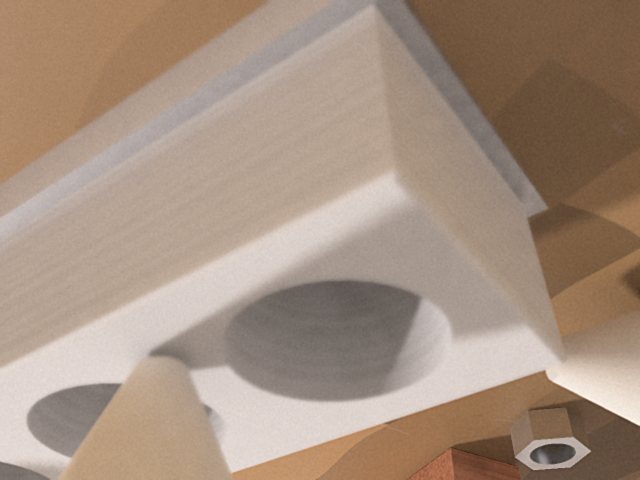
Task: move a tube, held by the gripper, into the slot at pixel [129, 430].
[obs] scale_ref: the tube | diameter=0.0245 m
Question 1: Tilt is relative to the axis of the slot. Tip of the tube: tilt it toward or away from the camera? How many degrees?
Toward, 2.0°
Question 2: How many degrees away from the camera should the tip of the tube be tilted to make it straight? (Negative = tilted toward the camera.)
-2.0°
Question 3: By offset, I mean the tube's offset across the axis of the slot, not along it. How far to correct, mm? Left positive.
3 mm
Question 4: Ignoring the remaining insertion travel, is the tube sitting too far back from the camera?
No.
